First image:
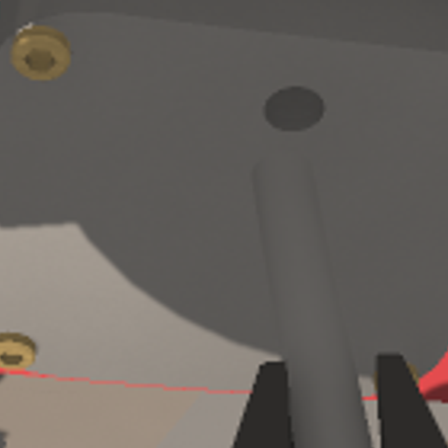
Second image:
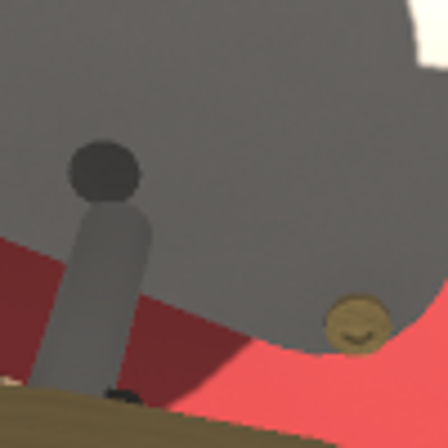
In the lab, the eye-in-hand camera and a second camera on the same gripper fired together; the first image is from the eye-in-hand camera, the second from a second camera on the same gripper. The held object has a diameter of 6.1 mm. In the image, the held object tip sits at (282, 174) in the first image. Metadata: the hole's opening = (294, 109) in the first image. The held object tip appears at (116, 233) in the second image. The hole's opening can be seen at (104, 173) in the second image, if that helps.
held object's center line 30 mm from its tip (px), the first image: (328, 422)
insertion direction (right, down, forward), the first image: [-0.10, -0.55, 0.83]
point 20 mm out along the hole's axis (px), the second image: (81, 284)
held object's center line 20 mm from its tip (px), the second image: (78, 365)
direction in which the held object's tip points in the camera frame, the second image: [0.17, -0.42, 0.89]
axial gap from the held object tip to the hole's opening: 10 mm
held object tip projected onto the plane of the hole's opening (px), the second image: (125, 182)
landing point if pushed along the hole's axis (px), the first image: (275, 107)
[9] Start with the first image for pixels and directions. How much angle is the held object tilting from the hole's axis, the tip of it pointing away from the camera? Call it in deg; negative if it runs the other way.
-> 2
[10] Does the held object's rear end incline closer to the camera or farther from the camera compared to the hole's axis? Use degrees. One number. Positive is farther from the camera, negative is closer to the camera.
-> -2
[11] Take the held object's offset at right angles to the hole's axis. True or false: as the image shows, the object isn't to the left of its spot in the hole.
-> False
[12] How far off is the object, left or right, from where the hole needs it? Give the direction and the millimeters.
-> 2 mm left
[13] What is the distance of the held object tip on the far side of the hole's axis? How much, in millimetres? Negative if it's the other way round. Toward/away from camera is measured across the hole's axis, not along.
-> -1
